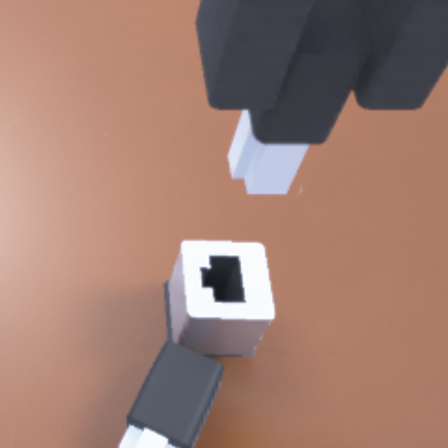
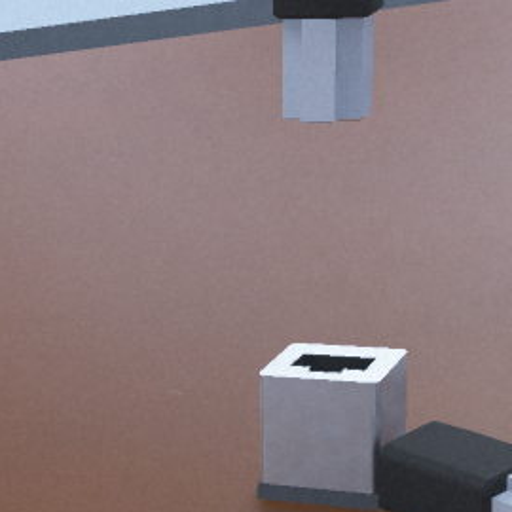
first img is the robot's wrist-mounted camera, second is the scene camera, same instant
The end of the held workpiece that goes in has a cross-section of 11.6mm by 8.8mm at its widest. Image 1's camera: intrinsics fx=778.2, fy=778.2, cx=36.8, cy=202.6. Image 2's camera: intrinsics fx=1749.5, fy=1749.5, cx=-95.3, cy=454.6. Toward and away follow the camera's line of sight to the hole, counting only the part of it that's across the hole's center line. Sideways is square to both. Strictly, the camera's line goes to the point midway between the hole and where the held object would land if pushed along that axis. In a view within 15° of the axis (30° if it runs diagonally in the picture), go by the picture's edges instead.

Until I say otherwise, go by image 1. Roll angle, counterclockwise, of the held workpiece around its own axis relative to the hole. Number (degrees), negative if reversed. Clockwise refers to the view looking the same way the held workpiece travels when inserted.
1.7

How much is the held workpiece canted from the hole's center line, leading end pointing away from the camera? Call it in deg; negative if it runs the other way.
1.9

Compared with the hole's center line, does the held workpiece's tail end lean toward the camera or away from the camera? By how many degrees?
toward, 1.9°
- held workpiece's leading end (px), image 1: (261, 167)
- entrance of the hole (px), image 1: (226, 278)
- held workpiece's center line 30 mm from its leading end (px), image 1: (311, 43)
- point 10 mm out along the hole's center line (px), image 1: (237, 254)
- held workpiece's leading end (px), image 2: (326, 116)
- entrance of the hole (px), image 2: (333, 362)
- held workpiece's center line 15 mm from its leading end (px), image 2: (328, 13)
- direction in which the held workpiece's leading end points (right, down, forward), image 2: [0.07, 0.93, 0.35]
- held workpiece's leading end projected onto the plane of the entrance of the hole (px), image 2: (328, 366)
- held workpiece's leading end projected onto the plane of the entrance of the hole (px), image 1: (214, 278)
